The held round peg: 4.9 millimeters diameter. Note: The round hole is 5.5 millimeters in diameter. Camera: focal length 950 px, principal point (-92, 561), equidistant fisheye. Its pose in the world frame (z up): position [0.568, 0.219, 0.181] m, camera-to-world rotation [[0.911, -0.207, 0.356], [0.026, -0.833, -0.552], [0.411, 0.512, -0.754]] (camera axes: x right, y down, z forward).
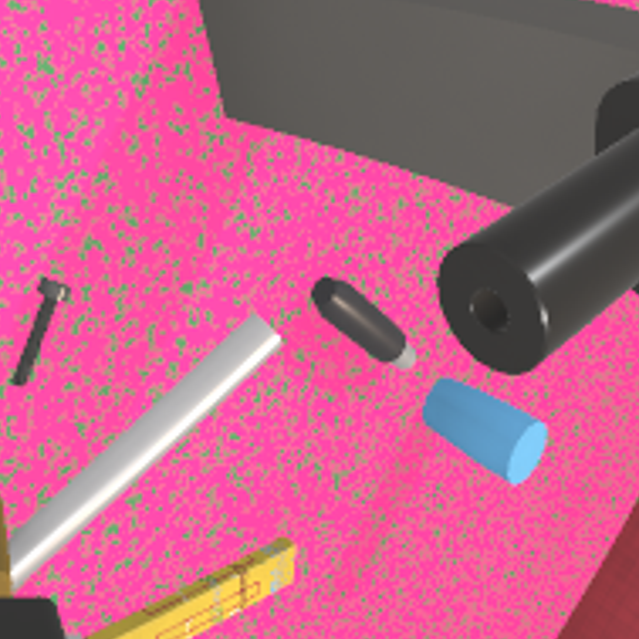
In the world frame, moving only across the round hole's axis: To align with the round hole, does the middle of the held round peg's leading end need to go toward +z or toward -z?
+z
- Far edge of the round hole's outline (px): (476, 318)
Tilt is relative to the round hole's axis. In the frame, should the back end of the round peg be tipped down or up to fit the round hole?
up
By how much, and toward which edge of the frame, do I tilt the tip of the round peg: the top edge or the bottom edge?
9.7° toward the bottom edge
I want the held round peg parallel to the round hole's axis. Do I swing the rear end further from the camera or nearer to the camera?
Nearer
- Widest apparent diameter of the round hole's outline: 47 px
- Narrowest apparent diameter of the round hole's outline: 30 px
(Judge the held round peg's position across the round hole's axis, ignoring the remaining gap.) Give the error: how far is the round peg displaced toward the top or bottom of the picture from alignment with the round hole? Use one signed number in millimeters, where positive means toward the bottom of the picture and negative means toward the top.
-12.1 mm
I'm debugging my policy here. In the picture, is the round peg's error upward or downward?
Upward
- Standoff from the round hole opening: 25.1 mm
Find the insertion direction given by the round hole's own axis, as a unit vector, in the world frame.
[0.92, 0.40, 0.00]
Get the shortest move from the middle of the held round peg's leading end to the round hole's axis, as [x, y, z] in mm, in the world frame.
[1.8, -4.0, 12.9]
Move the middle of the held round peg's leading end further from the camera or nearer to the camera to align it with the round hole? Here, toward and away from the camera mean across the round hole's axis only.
Nearer
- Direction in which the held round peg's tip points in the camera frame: [0.71, -0.66, -0.23]
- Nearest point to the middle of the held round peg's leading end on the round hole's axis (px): (352, 407)
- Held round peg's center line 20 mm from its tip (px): (138, 448)
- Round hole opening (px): (489, 311)
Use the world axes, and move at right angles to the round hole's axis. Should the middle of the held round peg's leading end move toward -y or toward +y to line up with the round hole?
-y
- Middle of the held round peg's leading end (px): (266, 329)
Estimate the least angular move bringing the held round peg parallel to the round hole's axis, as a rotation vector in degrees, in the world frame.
[-3, 7, -21]
